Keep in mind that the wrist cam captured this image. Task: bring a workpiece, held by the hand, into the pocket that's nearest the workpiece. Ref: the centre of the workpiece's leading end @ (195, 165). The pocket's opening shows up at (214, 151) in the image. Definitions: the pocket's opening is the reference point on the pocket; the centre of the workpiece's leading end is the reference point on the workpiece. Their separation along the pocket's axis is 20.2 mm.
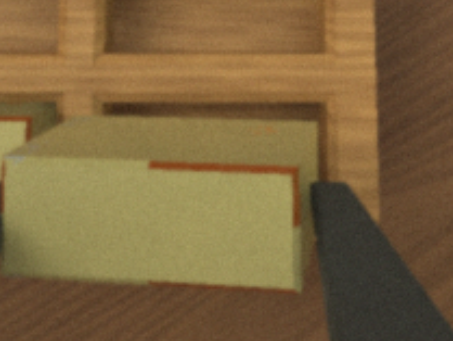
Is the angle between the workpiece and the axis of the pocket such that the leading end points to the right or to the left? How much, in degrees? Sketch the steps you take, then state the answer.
Leading end at (195, 165)
30 mm back along its center line: (153, 214)
If it were straight, that would be at (188, 198)
The difference has a component of 35.0 px to the left
At about 6.72 px/mm, that's 35.0 / 6.72 = 5.2 mm
Its rear end leans asin(5.2 / 30) = 10° that way, so its leading end points to the right
Answer: 10° right

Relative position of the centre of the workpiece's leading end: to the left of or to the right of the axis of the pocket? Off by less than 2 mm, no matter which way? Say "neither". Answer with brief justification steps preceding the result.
Leading end at (195, 165), pocket at (214, 151)
Gap along the axis ≈ 20.2 mm
Pushed straight in, it lands at (198, 150)
Its miss has a component of 15.9 px to the left
Scale that way ≈ 4.9 px/mm
Offset = 15.9 / 4.9 = 3.2 mm
Answer: left

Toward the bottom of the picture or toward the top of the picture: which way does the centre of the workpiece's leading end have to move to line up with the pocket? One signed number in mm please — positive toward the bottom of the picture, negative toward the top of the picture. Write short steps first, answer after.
Leading end at (195, 165), pocket at (214, 151)
Gap along the axis ≈ 20.2 mm
Pushed straight in, it lands at (198, 150)
Its miss has a component of 1.1 px toward the top of the picture
Scale that way ≈ 5.09 px/mm
Offset = 1.1 / 5.09 = 0.2 mm
Answer: 0.2

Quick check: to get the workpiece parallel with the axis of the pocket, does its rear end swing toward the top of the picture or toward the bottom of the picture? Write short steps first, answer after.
Leading end at (195, 165)
30 mm back along its center line: (153, 214)
If it were straight, that would be at (188, 198)
The difference has a component of 16.7 px toward the bottom of the picture
At about 7.05 px/mm, that's 16.7 / 7.05 = 2.4 mm
Its rear end leans asin(2.4 / 30) = 5° that way, so its leading end points toward the top of the picture
Answer: up

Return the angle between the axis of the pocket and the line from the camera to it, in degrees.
8

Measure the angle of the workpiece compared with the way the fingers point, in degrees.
21

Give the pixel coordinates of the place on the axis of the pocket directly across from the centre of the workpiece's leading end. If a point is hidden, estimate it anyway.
(213, 167)

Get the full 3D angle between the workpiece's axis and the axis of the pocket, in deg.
11
